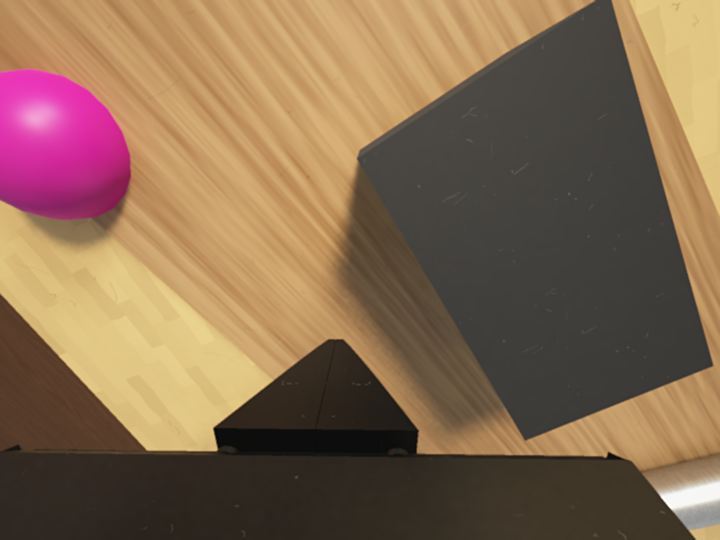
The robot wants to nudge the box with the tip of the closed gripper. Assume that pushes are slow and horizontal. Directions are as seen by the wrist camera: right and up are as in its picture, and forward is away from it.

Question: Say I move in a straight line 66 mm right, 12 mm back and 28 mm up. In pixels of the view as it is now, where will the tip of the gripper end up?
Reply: (529, 274)

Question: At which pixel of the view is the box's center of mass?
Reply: (515, 244)

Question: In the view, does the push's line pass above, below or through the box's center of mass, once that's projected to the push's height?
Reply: Through it

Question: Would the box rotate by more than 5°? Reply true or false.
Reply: false
